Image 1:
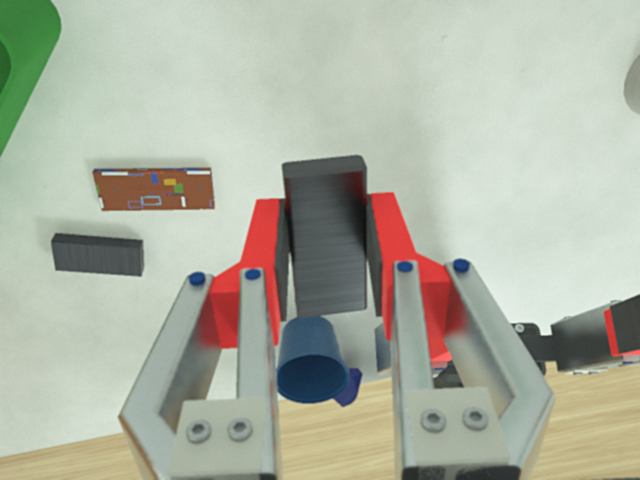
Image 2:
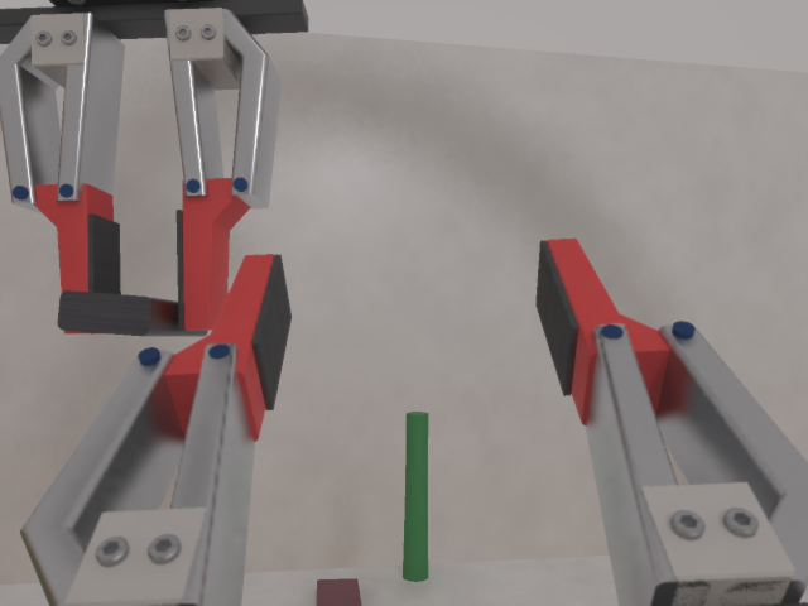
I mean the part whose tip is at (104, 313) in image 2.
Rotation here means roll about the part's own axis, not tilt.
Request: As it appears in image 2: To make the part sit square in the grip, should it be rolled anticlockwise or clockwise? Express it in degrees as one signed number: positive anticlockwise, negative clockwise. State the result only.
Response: 6
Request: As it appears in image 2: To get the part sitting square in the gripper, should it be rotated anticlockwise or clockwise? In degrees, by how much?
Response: anticlockwise, 6°
